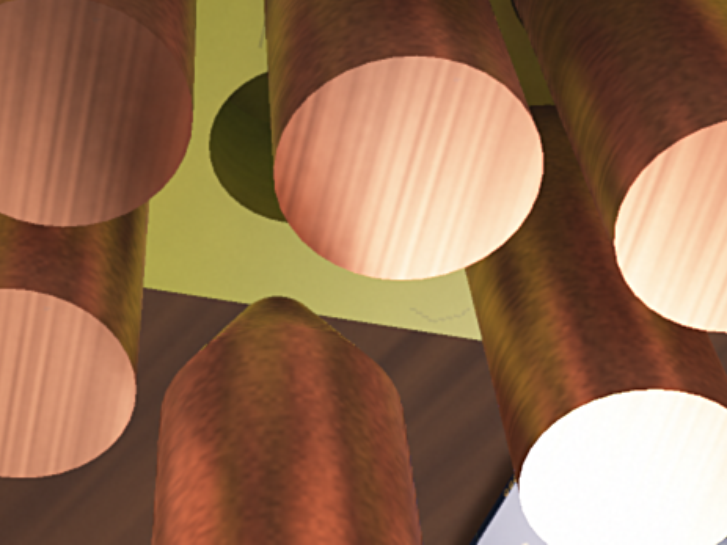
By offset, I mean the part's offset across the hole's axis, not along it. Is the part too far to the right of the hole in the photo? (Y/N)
N
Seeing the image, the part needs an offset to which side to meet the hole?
The right
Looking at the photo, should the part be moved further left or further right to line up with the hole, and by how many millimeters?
Further right, 3.4 mm
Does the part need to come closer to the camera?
No.
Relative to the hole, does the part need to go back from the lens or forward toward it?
Back from the lens, 1.7 mm.
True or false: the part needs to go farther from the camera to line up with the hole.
True
